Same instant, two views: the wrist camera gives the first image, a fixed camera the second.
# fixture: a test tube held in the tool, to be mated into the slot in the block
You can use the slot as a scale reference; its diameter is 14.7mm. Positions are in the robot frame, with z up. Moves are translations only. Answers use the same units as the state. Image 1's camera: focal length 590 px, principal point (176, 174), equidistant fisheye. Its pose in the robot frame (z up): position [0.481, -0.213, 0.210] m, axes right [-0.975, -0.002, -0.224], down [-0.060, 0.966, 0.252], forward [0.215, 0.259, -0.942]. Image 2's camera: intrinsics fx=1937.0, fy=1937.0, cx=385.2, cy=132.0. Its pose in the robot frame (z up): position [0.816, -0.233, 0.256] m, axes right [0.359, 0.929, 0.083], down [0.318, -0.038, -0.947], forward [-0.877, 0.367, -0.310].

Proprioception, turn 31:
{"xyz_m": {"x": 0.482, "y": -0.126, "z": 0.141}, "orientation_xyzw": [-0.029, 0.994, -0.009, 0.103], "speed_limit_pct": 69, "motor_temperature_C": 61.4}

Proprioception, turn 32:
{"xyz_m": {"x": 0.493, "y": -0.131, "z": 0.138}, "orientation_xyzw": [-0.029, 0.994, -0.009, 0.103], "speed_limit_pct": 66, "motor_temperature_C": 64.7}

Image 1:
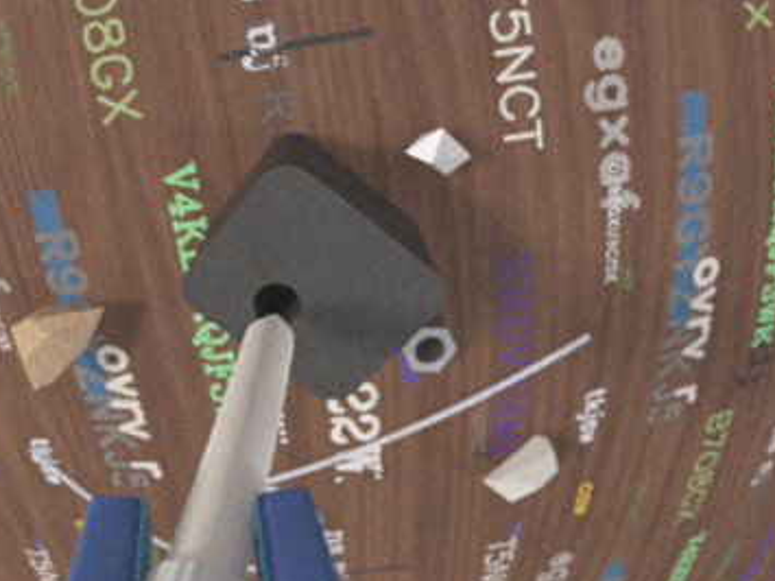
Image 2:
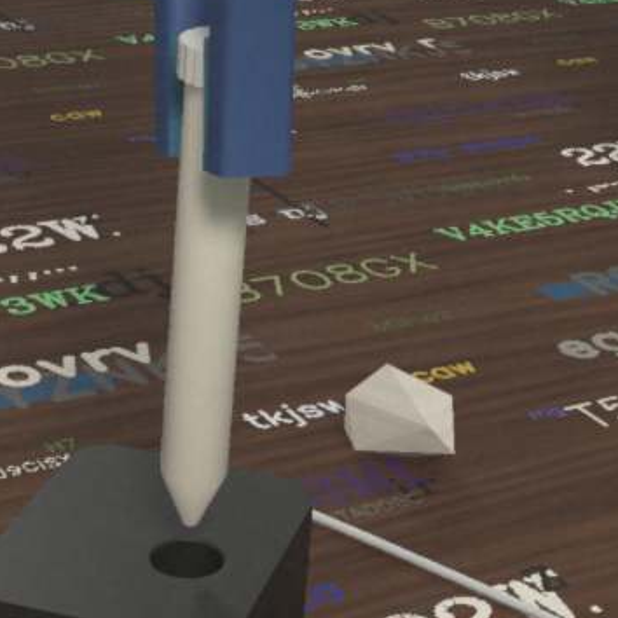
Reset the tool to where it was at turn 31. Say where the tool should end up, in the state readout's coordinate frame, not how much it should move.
{"x": 0.482, "y": -0.126, "z": 0.141}

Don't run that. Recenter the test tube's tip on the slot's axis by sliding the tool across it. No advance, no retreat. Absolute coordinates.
{"x": 0.493, "y": -0.131, "z": 0.138}

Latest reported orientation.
[-0.029, 0.994, -0.009, 0.103]
